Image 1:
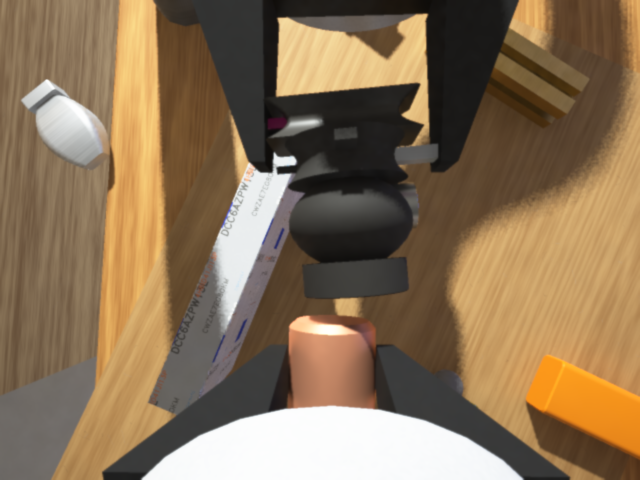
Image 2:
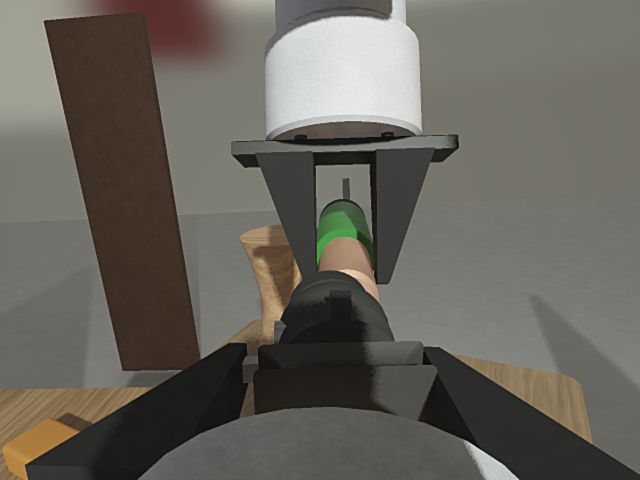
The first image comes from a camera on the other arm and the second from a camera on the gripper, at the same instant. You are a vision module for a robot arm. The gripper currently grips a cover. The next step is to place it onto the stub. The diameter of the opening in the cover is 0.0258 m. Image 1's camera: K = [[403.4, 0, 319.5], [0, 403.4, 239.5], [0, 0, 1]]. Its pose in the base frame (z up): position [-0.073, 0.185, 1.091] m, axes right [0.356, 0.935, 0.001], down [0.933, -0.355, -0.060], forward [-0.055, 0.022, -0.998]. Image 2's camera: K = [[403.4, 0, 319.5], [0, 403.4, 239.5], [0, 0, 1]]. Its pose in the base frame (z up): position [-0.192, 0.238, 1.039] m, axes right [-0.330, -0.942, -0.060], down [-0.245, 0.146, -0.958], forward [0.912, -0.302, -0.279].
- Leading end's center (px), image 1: (356, 292)
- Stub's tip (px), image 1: (332, 319)
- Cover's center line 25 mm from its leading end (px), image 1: (349, 208)
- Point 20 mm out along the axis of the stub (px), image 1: (333, 252)
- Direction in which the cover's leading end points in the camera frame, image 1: [0.08, 1.00, -0.05]
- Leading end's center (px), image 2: (329, 308)
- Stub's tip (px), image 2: (347, 301)
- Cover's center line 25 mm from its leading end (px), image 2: (334, 341)
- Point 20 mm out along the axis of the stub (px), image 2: (348, 325)
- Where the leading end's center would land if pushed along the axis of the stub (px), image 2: (329, 299)
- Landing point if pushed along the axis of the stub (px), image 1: (355, 320)

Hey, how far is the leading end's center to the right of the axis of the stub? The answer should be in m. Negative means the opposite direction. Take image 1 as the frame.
0.0069

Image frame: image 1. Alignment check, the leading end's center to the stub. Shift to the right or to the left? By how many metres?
0.0069 m left

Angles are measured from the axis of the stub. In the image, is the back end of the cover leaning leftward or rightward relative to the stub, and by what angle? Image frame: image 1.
Leftward, 5°

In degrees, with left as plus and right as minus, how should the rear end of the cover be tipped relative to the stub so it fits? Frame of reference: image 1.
-5°

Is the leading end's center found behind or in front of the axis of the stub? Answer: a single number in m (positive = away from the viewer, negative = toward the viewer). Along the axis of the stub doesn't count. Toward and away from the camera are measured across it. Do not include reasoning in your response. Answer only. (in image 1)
-0.0008
